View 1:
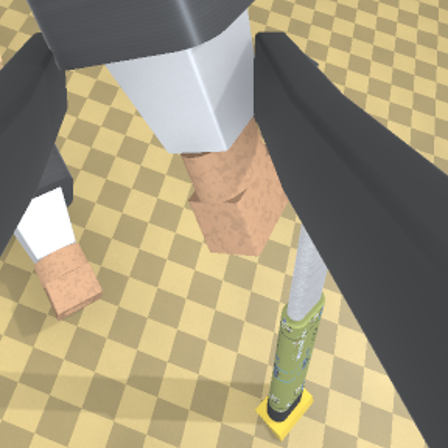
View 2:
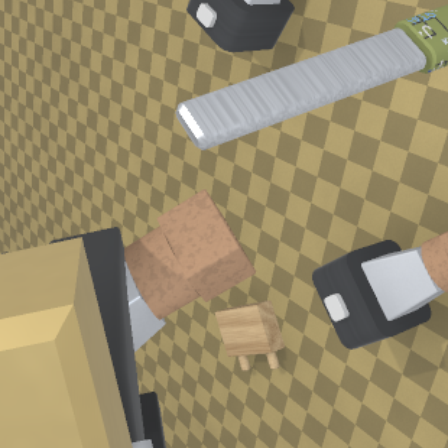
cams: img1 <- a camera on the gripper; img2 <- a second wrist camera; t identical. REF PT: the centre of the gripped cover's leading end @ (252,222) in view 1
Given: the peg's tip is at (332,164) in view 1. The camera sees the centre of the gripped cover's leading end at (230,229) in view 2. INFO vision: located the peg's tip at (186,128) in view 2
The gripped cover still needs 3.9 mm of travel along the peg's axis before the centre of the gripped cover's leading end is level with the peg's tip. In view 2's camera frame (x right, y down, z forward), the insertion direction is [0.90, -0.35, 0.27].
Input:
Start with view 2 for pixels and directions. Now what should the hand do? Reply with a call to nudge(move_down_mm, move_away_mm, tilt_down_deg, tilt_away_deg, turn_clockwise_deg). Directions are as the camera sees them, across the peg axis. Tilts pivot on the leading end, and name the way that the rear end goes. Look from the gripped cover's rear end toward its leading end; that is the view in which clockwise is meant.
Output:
nudge(-24.0, 10.8, -11, -26, 21)
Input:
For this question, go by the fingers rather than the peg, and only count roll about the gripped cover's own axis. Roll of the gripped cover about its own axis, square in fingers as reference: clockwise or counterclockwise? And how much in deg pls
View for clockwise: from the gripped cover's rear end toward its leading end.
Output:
clockwise, 32°
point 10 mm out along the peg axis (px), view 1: (338,133)
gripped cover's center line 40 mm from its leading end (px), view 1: (182,42)
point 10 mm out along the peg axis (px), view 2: (148,142)
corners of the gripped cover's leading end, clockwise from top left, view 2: (204,186), (222,215), (257,274), (239,246)
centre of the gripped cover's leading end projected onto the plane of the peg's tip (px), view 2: (246,223)
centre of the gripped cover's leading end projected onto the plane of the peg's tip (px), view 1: (251,233)
